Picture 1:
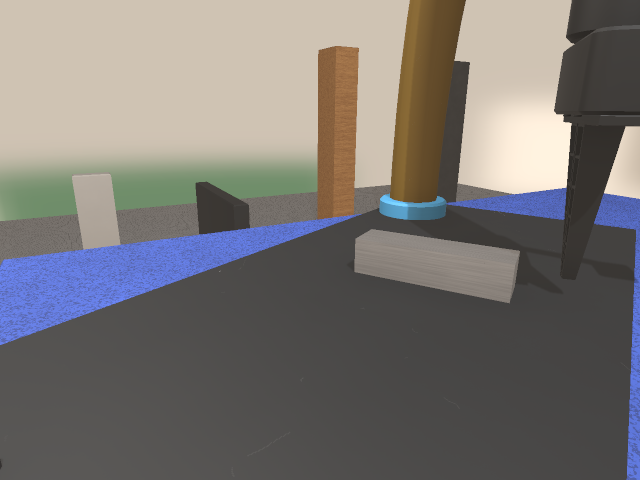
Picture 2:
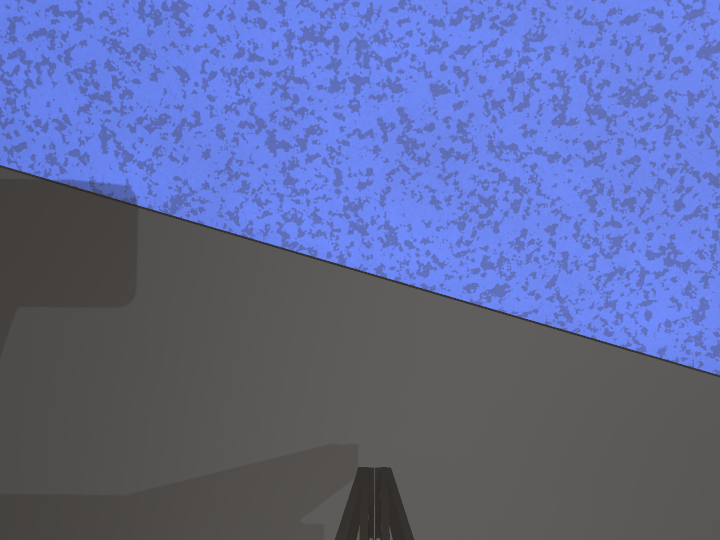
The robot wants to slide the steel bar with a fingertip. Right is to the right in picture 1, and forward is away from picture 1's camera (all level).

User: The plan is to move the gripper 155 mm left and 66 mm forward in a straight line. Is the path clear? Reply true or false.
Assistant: false
